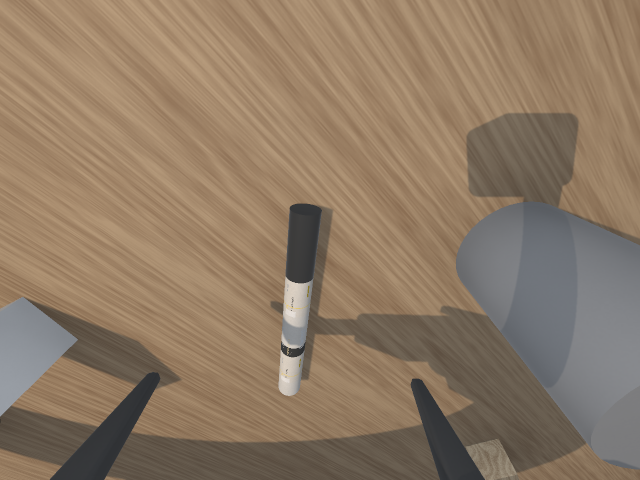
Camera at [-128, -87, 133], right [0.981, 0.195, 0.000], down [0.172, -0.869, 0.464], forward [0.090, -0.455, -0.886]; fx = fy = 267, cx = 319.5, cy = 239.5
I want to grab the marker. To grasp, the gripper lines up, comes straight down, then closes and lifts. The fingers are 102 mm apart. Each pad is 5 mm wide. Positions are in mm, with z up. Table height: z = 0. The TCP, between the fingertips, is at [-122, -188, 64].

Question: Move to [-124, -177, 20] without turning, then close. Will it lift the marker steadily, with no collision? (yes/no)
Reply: no

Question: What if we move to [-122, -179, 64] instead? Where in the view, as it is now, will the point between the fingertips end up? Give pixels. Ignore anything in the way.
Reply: [289, 365]

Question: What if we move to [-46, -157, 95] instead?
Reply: [559, 448]

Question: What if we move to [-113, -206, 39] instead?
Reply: [303, 359]

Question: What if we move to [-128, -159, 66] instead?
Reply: [279, 329]

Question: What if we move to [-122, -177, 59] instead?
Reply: [291, 350]

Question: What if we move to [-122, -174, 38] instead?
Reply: [296, 309]

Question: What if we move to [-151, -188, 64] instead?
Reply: [213, 369]

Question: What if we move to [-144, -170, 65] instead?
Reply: [231, 343]
